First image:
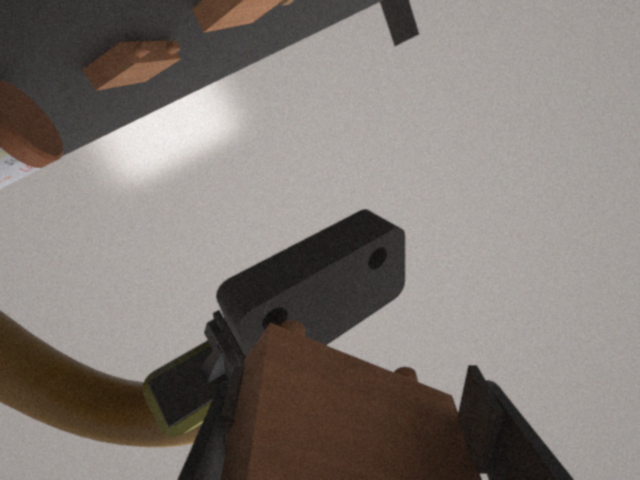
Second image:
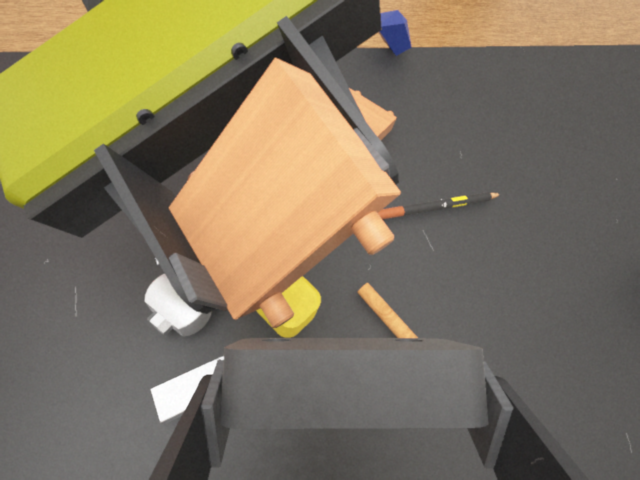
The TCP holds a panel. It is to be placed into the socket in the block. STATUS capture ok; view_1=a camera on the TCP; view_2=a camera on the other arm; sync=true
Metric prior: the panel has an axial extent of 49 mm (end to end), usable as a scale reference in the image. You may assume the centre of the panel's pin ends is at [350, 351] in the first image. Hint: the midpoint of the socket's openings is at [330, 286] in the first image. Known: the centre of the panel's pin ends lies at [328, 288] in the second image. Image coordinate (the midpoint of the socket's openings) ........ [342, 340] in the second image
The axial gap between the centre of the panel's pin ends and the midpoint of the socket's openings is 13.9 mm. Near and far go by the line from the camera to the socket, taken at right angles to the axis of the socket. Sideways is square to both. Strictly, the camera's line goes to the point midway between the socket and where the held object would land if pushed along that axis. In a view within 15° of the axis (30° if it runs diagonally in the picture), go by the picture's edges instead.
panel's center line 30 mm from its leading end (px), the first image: [362, 463]
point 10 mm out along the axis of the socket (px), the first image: [351, 305]
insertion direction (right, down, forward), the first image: [-0.56, -0.43, 0.71]
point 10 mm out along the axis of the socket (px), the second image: [342, 304]
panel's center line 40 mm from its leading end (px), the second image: [249, 169]
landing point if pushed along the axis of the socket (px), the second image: [328, 344]
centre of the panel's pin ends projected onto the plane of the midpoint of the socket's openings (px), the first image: [322, 322]
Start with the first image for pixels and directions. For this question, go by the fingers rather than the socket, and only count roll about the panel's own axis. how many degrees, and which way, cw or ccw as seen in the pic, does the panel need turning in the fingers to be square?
30° ccw
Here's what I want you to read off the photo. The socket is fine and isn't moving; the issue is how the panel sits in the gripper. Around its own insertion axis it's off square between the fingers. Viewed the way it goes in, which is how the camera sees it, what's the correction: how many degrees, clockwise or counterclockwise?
30 degrees counterclockwise
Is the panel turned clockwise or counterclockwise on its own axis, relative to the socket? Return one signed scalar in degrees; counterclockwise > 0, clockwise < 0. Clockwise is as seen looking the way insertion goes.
-39
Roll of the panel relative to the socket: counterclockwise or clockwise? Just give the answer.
clockwise
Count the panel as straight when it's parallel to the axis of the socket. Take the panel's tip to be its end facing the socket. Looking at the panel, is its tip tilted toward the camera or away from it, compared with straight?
away
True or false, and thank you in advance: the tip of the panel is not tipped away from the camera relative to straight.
False
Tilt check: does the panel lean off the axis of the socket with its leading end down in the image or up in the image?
up
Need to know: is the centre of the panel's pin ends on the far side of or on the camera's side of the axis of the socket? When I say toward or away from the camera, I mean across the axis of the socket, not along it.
far side
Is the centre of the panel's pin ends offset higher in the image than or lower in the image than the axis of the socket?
lower
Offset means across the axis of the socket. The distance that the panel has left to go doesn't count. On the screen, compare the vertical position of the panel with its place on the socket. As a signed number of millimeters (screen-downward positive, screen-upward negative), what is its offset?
+9 mm
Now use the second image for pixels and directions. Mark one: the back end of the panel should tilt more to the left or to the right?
right
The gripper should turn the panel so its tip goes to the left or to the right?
So the tip goes to the left.
